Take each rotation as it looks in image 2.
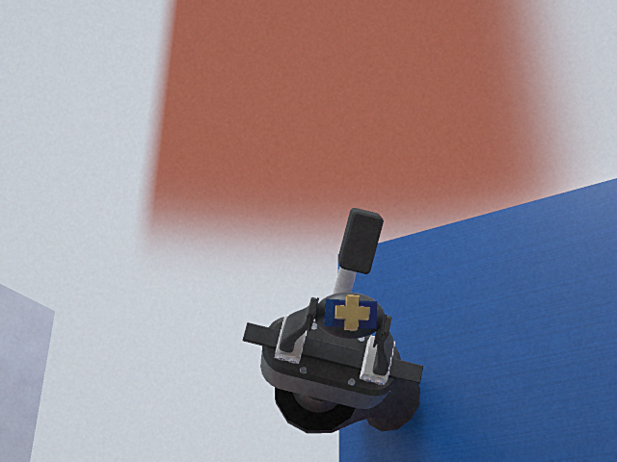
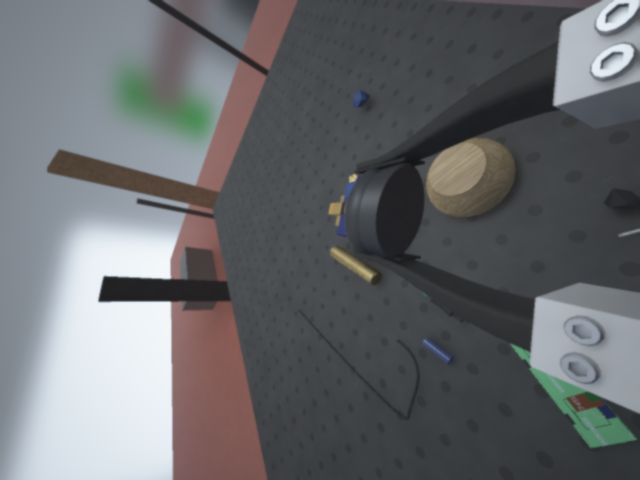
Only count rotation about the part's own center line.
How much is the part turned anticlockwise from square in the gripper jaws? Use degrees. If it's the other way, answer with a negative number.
-11.0
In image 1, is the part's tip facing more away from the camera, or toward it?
Toward
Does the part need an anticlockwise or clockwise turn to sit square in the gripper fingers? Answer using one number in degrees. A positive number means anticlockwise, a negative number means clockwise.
11.0
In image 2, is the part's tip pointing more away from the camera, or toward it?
Away
